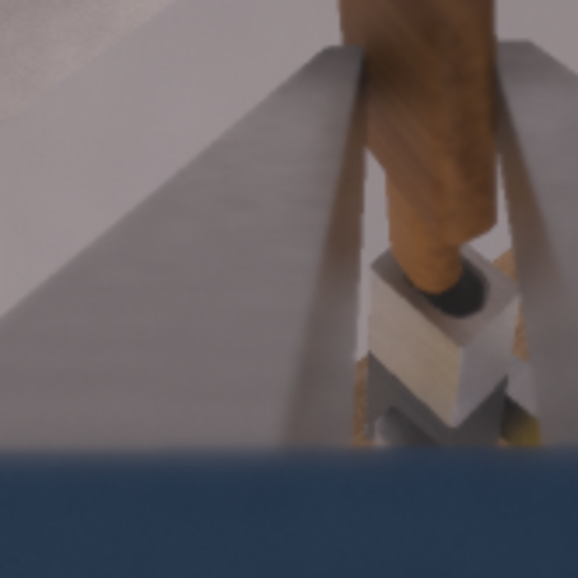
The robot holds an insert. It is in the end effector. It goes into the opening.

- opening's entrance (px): (445,277)
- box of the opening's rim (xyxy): [405, 243, 485, 313]
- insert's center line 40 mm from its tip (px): (413,50)
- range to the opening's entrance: 19.4 cm
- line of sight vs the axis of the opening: 35 degrees
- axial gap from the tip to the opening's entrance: 2.0 mm
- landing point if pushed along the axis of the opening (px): (424,267)
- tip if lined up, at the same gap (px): (445,269)
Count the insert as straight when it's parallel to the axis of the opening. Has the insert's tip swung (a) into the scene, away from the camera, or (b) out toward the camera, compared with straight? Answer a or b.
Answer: b
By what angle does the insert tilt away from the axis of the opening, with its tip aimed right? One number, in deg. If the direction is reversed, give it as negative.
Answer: 5
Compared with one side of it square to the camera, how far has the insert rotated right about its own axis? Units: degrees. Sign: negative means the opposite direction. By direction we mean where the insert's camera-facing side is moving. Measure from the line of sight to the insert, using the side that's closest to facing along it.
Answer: 29
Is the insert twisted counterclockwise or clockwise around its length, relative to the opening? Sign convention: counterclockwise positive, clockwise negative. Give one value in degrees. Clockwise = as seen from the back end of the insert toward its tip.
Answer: -16
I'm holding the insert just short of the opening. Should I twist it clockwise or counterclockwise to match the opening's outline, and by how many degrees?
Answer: Counterclockwise, 16 degrees.
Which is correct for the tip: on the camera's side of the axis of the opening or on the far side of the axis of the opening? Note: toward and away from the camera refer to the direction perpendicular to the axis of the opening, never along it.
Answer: far side
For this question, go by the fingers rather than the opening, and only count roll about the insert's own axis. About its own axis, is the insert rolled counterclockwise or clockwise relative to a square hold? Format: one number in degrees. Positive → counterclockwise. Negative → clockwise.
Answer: 29
